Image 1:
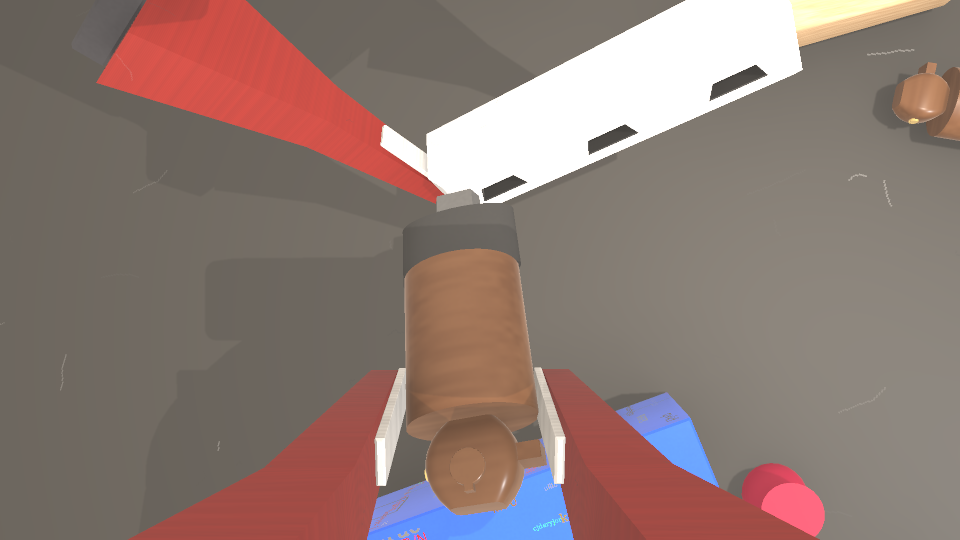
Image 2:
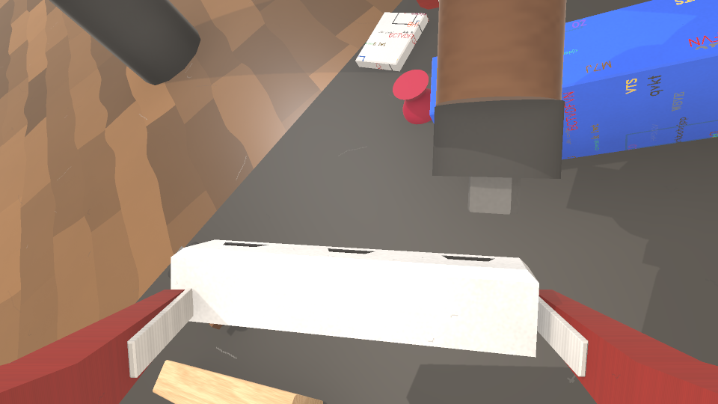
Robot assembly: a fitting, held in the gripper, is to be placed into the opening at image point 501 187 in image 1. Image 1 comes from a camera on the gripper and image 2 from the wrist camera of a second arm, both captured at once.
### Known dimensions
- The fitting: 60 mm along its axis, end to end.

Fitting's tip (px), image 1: (455, 196)
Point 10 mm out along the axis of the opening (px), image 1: (506, 222)
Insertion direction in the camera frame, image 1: [-0.09, -0.83, 0.55]
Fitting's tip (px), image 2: (491, 212)
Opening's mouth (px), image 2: (467, 258)
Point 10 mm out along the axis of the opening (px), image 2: (469, 211)
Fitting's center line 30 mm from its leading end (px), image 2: (498, 40)
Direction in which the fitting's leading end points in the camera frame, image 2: [-0.02, 1.00, 0.06]
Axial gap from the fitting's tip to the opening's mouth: 11.1 mm
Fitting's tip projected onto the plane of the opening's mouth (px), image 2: (488, 274)
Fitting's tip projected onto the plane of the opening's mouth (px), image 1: (452, 155)
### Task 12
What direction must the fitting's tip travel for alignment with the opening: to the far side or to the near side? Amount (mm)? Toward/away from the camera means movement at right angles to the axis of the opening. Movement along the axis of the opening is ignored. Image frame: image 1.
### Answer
Far side, 11.6 mm
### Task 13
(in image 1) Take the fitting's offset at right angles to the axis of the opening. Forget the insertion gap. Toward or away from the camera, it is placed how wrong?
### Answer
Too much toward the camera
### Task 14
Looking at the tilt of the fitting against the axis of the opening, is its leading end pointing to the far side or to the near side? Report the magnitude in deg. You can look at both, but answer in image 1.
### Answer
0°
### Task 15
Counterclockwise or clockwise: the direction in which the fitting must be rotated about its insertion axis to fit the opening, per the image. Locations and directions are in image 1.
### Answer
counterclockwise
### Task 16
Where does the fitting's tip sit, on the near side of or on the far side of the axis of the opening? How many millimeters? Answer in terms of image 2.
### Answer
Near side, 14.7 mm
